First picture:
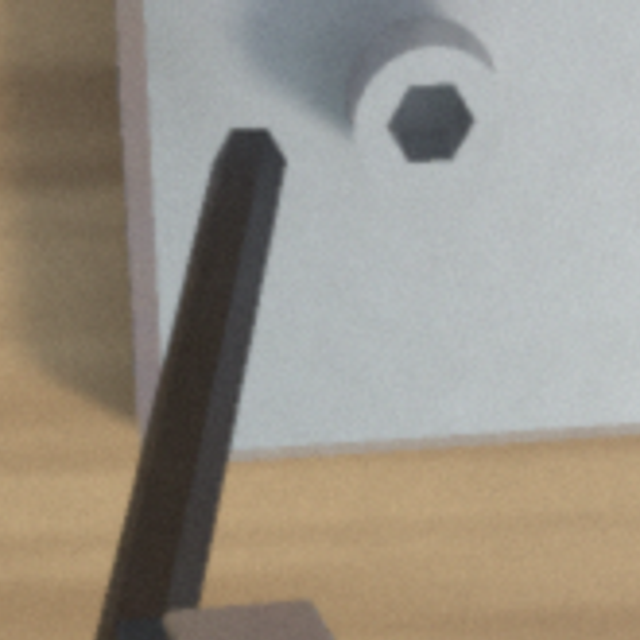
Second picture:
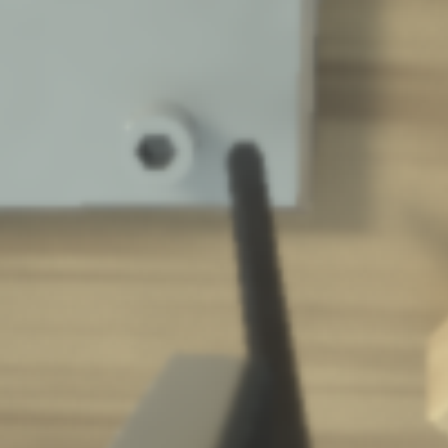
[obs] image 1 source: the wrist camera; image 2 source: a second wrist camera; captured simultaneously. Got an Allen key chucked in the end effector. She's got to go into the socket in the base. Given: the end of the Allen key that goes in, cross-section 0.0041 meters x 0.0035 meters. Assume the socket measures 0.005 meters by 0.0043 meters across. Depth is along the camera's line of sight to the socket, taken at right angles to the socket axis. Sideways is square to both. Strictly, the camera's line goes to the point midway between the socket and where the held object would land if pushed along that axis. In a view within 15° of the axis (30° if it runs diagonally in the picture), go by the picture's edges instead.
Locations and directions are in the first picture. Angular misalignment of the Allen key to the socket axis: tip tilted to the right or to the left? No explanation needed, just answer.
right

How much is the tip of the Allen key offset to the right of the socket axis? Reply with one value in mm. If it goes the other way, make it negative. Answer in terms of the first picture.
-9.9

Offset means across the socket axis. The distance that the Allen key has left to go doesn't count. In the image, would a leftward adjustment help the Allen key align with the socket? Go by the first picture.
No
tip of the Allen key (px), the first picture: (250, 159)
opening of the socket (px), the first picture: (430, 123)
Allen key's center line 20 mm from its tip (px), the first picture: (216, 312)
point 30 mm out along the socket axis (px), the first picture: (507, 350)
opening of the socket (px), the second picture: (156, 151)
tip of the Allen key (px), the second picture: (244, 155)
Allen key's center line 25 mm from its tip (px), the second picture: (256, 249)
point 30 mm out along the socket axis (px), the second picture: (105, 270)
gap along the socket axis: 2.1 mm
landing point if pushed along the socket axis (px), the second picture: (246, 148)
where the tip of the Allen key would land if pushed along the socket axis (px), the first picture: (247, 145)
